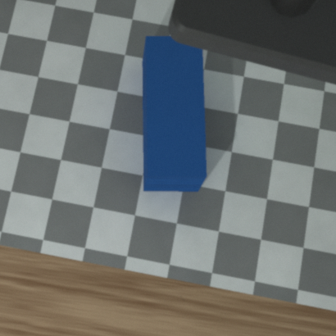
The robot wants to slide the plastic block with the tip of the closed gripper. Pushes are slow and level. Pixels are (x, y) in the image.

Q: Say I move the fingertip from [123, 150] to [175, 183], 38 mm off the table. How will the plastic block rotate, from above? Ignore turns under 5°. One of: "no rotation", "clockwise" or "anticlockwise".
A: anticlockwise
